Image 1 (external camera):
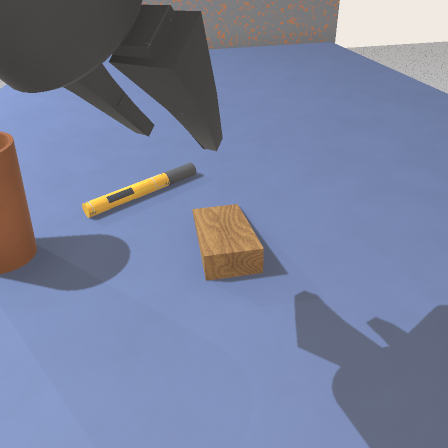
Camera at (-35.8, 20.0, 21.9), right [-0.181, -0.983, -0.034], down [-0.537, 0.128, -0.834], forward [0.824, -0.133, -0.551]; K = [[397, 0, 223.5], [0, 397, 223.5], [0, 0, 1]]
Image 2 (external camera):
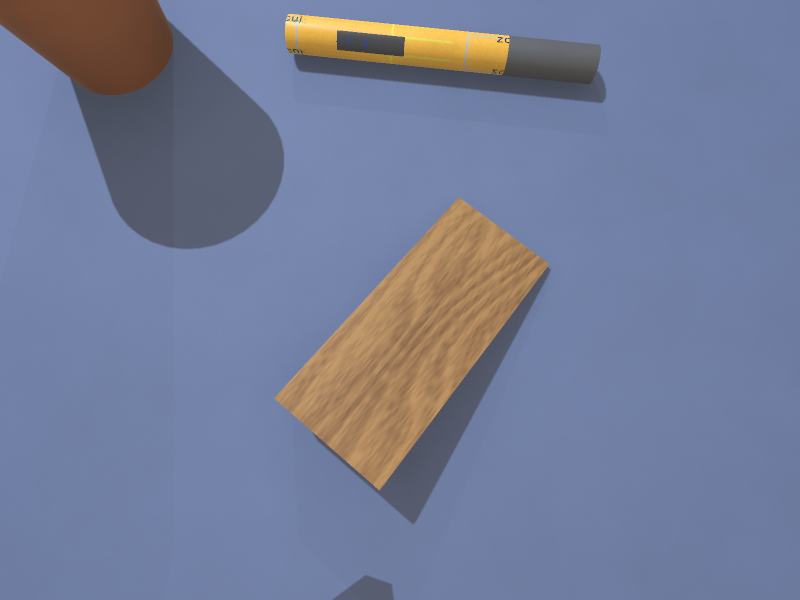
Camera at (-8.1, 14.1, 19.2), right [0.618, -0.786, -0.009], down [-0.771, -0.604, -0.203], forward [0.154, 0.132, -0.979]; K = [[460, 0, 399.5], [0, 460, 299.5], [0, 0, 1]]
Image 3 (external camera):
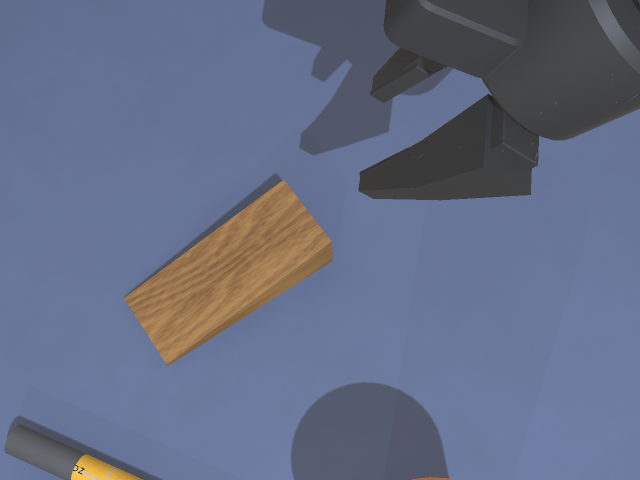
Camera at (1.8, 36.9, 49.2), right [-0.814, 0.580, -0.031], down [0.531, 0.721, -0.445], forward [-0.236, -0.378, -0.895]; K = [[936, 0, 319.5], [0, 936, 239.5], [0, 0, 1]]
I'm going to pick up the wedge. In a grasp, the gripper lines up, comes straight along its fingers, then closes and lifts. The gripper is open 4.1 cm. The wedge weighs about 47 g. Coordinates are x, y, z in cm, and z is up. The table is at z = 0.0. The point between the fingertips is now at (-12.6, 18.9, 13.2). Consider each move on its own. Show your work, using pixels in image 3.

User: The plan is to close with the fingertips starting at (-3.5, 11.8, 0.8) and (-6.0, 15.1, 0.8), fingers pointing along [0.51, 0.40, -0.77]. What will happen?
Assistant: Open fingertips: (167, 251) and (234, 268)
Their height above the table: 0.8 cm
Way in: a finger hits the wedge at (257, 242).
Answer: A finger hits the wedge on the way in.

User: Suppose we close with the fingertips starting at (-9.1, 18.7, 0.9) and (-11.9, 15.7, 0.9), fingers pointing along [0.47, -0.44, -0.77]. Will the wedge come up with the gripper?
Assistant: Open fingertips: (315, 284) and (325, 220)
Their height above the table: 0.9 cm
Way in: clear.
The fingers overlap it by 1.5 cm from their tips.
They meet a corner or a slope.
That's too steep for friction to hold.
Answer: No.

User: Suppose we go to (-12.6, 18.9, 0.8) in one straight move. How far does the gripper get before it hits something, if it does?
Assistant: Path of the gripper's tip: (371, 136) to (367, 254)
Height above the table: 13.2 cm to 0.8 cm
Nothing is in the way.
Answer: All the way
